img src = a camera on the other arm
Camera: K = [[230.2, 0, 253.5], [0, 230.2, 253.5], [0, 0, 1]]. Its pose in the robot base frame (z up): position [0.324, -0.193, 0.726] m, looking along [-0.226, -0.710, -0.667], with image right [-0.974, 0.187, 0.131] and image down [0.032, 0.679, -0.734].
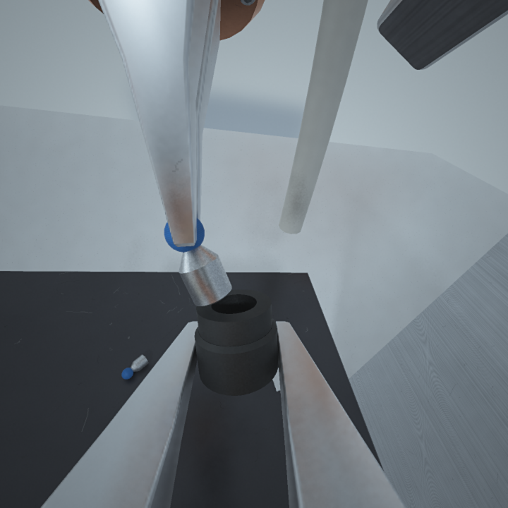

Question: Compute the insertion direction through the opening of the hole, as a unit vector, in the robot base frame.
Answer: [-0.07, 0.52, -0.85]
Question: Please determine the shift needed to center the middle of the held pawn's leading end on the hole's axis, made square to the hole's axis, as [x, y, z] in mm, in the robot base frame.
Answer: [-6.3, -1.5, -0.4]
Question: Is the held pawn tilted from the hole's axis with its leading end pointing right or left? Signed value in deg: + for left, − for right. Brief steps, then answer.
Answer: Leading end at (213, 295)
10 mm back along its center line: (200, 267)
If it were straight, that would be at (210, 264)
The difference has a component of 10.2 px left
At about 3.4 px/mm, that's 10.2 / 3.4 = 3.0 mm
Its back end leans asin(3.0 / 10) = 17° that way, so its leading end points right
Final answer: -17
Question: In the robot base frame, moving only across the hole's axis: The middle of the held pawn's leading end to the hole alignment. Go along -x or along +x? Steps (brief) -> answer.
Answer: Move right ≈ 6.2 mm, along [-0.99, 0.02, 0.10]
Move farther from the camera ≈ 1.9 mm, along [-0.07, -0.85, -0.51]
x: 6.2 × -0.99 + 1.9 × -0.07 = -6.3 mm
Final answer: -x
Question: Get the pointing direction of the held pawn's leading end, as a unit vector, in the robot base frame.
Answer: [-0.37, 0.48, -0.80]
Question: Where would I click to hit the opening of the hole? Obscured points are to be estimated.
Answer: (234, 303)
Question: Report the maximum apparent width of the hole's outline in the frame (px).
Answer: 46 px
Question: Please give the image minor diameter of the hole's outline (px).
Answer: 19 px
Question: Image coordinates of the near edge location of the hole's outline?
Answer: (236, 313)
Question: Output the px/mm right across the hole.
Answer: 3.1
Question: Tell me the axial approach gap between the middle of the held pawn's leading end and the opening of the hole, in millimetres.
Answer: 4.2 mm
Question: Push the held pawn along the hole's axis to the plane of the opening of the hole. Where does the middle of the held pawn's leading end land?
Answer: (215, 308)
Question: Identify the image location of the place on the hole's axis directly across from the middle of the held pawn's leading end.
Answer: (233, 291)
